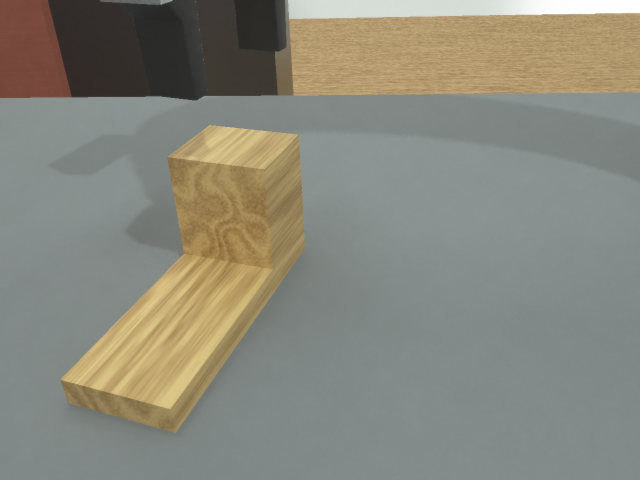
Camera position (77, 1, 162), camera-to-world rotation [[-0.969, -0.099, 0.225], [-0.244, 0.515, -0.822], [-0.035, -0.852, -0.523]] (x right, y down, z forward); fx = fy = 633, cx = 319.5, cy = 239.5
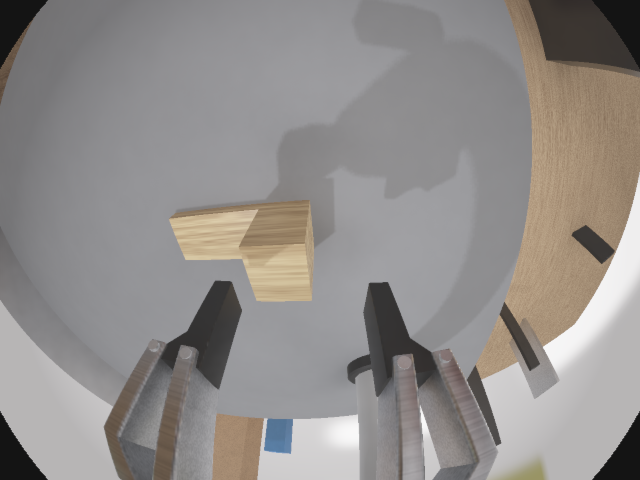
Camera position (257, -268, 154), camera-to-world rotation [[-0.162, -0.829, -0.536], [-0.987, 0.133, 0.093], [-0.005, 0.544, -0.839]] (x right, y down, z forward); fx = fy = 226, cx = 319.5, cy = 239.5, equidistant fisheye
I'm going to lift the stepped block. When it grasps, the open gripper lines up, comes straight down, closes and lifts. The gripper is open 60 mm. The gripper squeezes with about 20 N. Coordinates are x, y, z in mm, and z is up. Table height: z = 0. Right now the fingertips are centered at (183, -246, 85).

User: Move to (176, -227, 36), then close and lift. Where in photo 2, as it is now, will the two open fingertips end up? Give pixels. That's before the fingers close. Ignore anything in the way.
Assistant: (236, 252) and (324, 253)

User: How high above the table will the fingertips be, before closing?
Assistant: 36 mm

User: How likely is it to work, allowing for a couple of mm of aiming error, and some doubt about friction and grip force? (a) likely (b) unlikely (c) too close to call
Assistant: a

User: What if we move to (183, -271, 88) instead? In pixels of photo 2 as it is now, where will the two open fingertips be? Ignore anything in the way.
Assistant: (286, 298) and (418, 294)

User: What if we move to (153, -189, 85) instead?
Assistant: (181, 330) and (266, 341)

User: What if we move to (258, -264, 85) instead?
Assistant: (210, 121) and (405, 116)

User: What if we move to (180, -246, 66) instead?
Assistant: (249, 274) and (360, 275)

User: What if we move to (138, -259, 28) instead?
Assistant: (295, 281) and (372, 280)

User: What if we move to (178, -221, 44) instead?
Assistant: (224, 258) and (315, 259)
